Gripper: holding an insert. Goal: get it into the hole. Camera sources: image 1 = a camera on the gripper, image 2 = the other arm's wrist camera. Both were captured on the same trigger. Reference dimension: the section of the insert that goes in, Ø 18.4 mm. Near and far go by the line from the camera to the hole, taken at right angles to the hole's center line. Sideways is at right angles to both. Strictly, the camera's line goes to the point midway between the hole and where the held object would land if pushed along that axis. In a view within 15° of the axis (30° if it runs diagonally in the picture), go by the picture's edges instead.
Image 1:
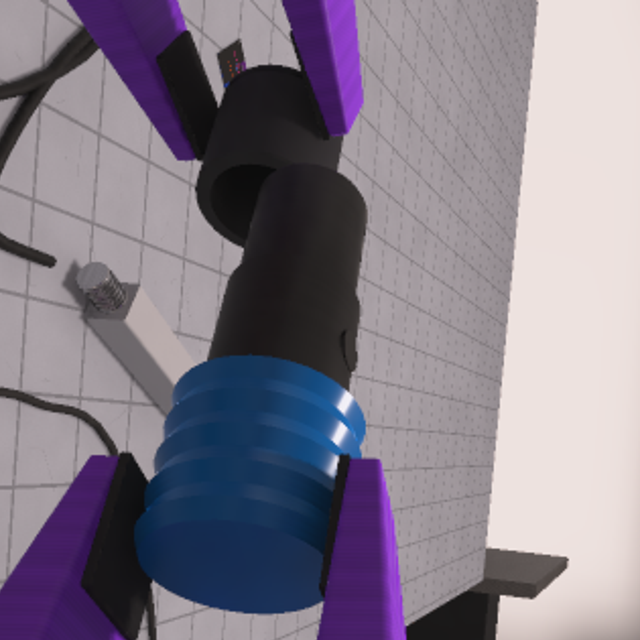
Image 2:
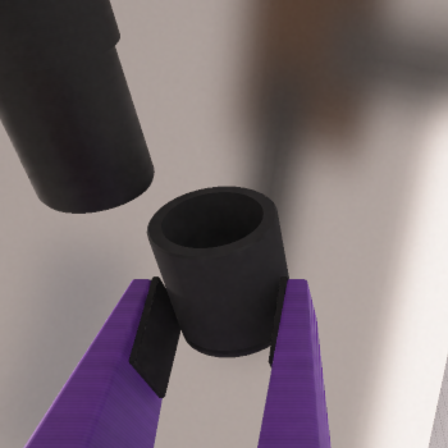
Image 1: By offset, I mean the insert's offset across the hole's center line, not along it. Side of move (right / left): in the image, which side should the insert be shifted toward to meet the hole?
Left
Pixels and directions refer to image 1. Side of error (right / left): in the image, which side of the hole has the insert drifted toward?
Right
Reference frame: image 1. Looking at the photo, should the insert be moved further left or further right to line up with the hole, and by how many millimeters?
Further left, 8.6 mm
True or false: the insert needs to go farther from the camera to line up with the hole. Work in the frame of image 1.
True
